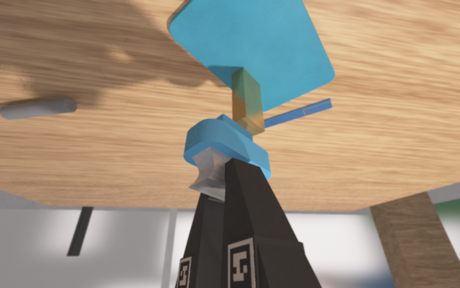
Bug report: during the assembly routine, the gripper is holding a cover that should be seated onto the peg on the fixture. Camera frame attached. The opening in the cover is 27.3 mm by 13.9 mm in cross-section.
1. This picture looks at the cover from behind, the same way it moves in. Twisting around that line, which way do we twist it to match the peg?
Clockwise.

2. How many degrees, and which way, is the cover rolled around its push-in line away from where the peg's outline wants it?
4.6° counterclockwise.

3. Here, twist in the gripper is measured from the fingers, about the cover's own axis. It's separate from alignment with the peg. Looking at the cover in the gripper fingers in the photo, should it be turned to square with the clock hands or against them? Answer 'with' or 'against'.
against

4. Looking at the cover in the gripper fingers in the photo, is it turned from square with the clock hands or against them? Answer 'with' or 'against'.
with

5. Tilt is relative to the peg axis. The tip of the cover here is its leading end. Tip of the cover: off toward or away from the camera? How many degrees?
Away, 8.0°

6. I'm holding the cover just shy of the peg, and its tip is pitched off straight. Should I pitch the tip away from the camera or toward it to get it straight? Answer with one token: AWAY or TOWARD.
TOWARD

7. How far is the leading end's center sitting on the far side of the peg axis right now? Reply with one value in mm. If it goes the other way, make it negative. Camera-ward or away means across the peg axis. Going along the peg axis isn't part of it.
-11

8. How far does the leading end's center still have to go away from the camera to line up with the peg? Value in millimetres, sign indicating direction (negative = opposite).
11

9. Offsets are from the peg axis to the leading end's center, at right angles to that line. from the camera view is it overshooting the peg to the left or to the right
to the left
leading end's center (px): [230, 129]
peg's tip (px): [249, 127]
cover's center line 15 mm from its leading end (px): [230, 147]
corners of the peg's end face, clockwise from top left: [232, 122], [246, 116], [265, 131], [252, 136]
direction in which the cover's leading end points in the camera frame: [0.00, -0.81, 0.59]
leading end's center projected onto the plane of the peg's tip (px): [230, 120]
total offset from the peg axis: 17 mm
